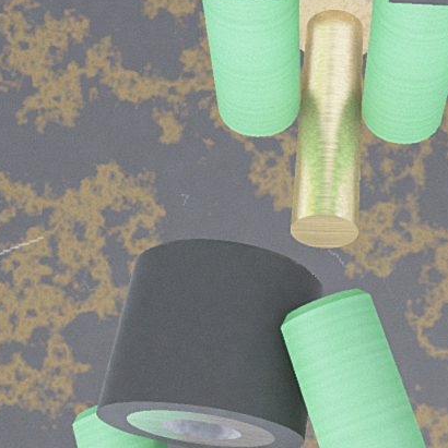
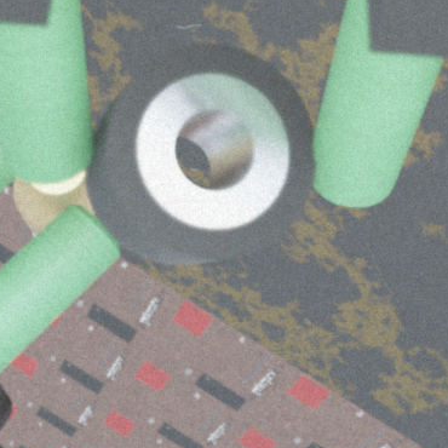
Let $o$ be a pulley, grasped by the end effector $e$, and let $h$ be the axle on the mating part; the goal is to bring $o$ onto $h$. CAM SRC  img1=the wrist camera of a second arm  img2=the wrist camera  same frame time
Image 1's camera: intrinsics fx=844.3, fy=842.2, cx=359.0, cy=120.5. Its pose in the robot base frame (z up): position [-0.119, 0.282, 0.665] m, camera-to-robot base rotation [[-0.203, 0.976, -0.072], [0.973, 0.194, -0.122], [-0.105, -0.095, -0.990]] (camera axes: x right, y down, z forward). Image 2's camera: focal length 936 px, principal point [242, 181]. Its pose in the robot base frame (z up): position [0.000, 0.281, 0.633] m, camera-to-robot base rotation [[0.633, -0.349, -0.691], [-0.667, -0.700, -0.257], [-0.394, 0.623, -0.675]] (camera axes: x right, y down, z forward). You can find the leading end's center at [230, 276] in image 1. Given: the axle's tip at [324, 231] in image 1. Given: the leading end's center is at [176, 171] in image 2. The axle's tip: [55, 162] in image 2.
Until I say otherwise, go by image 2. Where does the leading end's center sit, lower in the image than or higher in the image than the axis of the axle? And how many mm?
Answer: Lower, 1.2 mm
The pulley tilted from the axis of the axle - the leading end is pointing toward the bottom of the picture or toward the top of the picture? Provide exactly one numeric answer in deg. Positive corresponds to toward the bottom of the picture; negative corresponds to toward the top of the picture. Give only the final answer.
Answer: 0
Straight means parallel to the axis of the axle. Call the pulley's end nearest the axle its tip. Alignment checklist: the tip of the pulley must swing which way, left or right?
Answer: right
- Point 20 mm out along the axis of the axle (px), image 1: [317, 373]
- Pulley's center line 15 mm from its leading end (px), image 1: [211, 378]
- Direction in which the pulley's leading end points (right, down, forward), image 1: [0.10, -0.84, 0.53]
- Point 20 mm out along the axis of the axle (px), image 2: [52, 141]
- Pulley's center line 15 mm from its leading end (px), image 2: [201, 157]
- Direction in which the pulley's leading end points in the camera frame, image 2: [-0.29, 0.11, 0.95]
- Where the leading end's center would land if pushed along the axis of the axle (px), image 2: [175, 172]
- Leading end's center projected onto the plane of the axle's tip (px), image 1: [231, 266]
